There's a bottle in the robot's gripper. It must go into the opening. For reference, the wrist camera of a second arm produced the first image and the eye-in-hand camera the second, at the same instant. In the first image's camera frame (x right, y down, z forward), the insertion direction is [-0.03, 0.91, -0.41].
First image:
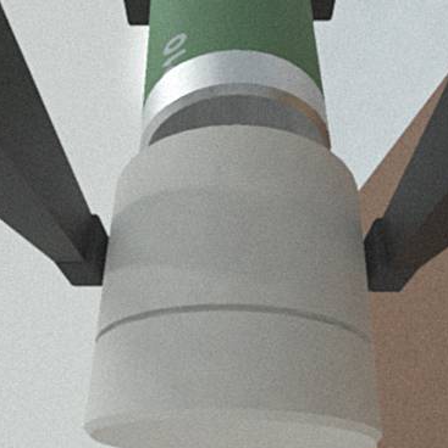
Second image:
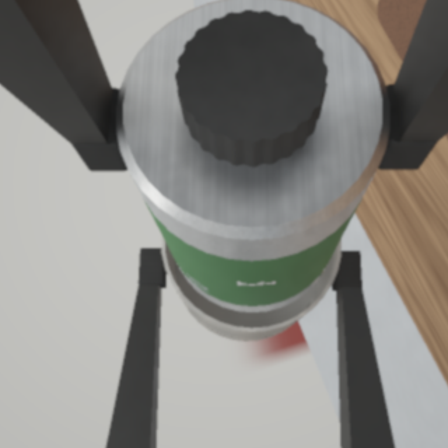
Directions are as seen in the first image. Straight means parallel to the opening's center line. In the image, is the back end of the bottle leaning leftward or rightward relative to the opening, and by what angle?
Leftward, 2°
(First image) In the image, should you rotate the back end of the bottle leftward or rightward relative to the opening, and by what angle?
Rightward, 2°
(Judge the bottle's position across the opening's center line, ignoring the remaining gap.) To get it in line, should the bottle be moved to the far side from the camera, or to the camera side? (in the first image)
To the far side from the camera, 0.9 mm.
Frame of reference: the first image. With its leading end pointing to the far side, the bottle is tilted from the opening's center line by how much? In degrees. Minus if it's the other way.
-3
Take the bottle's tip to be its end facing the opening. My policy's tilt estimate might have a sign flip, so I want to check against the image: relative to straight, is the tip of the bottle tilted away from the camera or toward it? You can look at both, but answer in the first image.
The tip is tilted toward the camera.
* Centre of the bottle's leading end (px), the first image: (235,165)
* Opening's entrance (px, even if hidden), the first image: (235,209)
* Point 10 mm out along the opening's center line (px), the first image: (236,181)
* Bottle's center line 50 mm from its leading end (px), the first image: (231,55)
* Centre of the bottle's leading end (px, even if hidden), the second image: (251,232)
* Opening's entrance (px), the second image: (251,239)
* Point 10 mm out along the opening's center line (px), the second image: (252,233)
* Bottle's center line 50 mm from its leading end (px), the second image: (251,183)
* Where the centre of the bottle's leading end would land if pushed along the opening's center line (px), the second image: (250,241)
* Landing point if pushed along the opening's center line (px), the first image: (234,207)
